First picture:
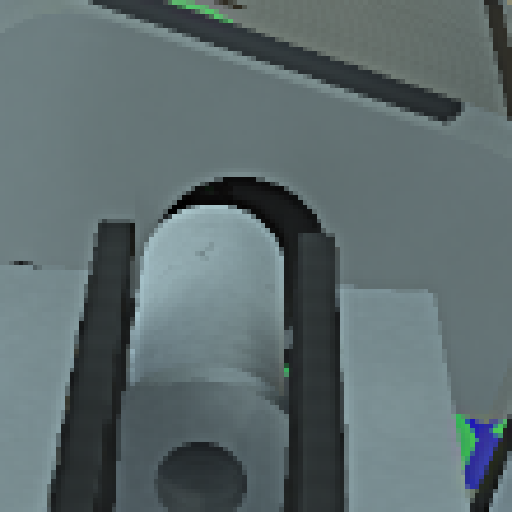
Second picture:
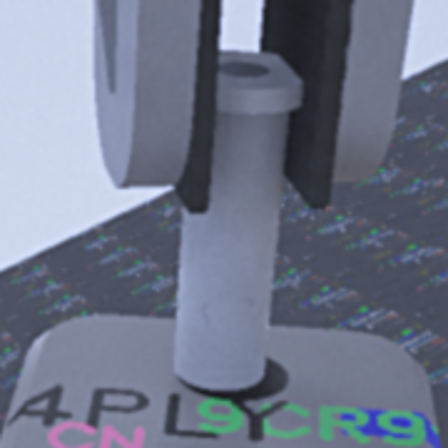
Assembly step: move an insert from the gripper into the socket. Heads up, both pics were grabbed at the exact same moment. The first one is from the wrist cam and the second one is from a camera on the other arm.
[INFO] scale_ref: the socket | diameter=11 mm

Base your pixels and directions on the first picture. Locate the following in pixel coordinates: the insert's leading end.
(212, 271)
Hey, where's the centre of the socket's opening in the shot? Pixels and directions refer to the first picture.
(240, 260)
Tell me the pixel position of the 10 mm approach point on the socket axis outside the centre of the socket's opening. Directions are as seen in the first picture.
(236, 325)
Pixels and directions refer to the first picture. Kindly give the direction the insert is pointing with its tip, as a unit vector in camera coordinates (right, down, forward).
[0.06, -0.41, 0.91]
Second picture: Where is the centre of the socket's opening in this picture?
(233, 375)
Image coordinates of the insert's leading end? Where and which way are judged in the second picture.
(218, 368)
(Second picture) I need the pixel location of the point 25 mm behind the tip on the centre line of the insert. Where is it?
(238, 113)
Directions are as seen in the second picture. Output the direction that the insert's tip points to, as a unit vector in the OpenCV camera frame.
[-0.04, 0.83, 0.55]
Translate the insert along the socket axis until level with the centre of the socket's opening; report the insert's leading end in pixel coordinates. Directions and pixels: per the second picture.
(218, 377)
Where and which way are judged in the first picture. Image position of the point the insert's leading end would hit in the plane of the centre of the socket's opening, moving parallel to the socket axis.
(213, 265)
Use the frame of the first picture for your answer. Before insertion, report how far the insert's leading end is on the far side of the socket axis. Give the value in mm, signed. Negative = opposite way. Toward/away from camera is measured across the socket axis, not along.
0
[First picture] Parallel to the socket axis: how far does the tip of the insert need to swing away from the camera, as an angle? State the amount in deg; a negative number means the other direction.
0
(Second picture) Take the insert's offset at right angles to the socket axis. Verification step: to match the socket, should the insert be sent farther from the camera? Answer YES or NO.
YES
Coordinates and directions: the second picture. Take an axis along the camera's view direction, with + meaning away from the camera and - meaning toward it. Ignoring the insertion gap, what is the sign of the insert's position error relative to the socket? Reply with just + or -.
-
